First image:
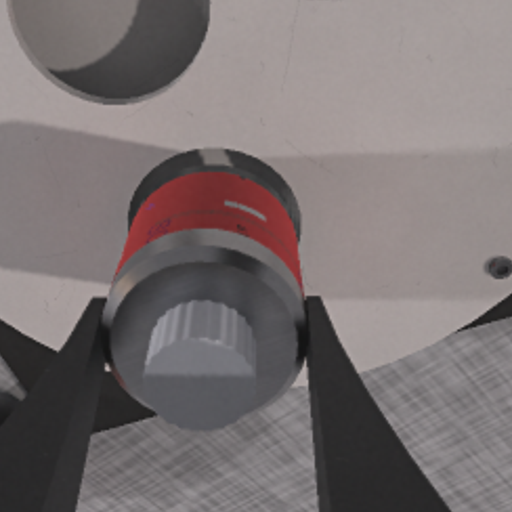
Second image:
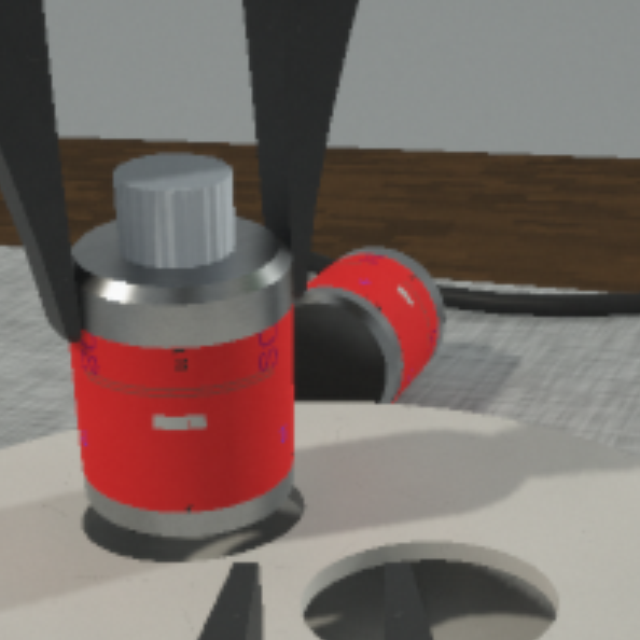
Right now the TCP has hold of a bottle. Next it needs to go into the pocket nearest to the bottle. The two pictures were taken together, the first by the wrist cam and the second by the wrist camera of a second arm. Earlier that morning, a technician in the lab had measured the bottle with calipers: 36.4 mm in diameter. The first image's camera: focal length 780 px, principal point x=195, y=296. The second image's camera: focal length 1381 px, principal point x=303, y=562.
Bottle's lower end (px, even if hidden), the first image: x=213, y=239
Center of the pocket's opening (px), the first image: x=213, y=228
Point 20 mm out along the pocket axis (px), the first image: x=210, y=277
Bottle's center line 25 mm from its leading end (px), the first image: x=208, y=292
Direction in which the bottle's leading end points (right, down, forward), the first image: [0.06, -0.47, 0.88]
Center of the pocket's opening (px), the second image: x=193, y=510
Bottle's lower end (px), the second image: x=190, y=490
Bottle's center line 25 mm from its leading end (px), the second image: x=183, y=360
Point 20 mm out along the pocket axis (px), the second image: x=183, y=404
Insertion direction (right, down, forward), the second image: [0.05, 0.88, 0.46]
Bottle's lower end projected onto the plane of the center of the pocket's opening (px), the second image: x=192, y=508
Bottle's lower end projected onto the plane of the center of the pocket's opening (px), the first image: x=214, y=231

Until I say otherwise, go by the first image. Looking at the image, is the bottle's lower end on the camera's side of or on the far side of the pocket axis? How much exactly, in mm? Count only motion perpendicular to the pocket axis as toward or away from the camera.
1 mm to the far side

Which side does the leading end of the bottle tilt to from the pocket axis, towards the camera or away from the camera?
Away

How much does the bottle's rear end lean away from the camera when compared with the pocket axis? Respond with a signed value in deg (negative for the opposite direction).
-7
